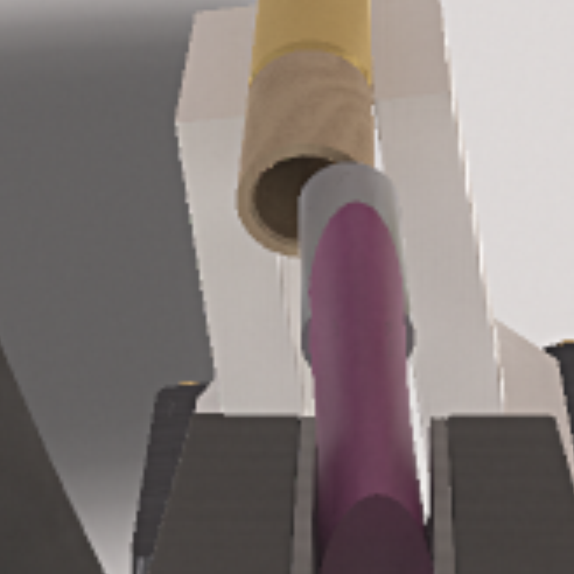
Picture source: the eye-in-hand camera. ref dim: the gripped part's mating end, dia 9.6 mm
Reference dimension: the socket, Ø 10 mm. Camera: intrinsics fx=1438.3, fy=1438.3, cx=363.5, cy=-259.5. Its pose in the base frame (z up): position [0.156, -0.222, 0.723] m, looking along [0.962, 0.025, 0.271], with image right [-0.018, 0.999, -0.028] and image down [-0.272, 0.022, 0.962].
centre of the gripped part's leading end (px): [348, 201]
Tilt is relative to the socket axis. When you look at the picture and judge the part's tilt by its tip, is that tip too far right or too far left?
The tip is too far left.
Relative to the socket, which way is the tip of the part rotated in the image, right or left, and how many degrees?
Left, 2 degrees
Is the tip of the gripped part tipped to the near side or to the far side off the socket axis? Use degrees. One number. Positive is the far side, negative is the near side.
0
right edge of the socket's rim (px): [358, 202]
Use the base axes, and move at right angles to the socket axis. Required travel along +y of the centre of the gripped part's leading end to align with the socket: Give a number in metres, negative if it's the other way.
-0.004
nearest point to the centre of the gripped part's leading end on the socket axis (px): [306, 204]
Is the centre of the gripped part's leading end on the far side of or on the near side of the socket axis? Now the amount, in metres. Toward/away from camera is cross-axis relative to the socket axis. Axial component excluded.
0.000 m
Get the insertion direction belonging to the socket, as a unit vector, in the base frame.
[1.00, 0.00, -0.09]
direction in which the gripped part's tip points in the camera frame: [-0.05, -0.35, 0.94]
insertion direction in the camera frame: [-0.01, -0.35, 0.94]
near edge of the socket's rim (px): [306, 158]
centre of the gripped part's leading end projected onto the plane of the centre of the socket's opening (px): [348, 199]
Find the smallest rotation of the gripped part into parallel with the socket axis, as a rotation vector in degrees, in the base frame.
[0, 0, 2]
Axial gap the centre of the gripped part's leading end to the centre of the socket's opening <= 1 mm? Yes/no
yes
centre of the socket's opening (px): [306, 202]
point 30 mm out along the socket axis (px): [295, 459]
